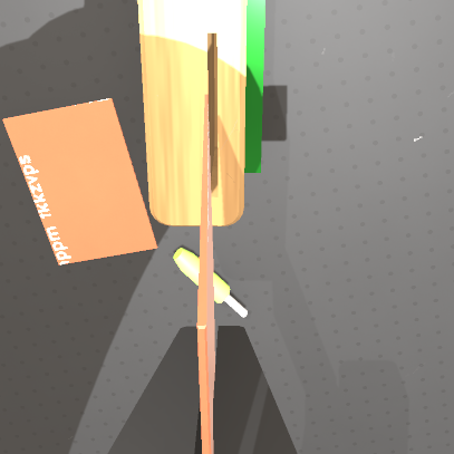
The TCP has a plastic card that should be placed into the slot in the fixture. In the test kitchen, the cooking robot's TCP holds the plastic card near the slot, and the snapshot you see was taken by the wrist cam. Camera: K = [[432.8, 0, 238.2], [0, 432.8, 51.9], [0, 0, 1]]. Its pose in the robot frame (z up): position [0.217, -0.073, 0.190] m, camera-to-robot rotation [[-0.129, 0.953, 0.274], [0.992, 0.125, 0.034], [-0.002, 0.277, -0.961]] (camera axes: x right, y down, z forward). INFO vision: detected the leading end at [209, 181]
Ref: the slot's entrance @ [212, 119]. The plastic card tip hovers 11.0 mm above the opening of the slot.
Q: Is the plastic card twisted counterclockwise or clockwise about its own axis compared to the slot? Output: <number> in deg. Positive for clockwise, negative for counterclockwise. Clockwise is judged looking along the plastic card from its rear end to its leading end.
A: -1
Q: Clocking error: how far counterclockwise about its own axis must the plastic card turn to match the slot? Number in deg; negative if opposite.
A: -1
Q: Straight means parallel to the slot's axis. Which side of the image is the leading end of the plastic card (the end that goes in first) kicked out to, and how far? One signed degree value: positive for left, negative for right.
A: 3°
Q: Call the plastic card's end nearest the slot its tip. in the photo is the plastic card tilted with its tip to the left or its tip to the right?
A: left
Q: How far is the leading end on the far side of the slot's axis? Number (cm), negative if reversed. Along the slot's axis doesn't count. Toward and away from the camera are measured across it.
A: +1.50
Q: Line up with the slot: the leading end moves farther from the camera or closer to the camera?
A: closer
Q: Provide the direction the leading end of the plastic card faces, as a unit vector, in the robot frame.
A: [0.13, -0.05, -0.99]
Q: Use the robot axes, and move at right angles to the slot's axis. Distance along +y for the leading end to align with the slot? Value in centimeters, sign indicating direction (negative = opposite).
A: -0.13
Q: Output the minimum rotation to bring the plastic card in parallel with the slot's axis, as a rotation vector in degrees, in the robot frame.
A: [3, 7, 0]
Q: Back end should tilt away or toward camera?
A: away
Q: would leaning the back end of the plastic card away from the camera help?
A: yes
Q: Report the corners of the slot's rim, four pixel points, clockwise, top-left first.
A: [207, 33], [217, 33], [218, 197], [209, 197]
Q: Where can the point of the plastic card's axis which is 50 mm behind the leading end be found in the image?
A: [209, 303]
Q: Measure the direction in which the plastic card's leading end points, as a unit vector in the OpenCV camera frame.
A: [-0.07, -0.16, 0.98]
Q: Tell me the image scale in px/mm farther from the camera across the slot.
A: 2.9
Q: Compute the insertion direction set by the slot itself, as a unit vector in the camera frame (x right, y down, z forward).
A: [0.00, -0.28, 0.96]
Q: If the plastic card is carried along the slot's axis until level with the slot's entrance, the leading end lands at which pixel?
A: [211, 162]
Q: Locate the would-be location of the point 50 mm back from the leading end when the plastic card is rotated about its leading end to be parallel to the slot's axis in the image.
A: [191, 330]
